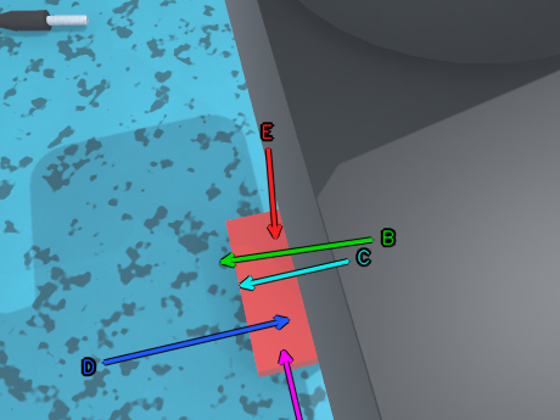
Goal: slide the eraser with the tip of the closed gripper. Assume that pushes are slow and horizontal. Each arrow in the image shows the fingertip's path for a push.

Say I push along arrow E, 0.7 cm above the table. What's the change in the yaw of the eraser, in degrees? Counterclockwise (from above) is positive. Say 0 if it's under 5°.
0
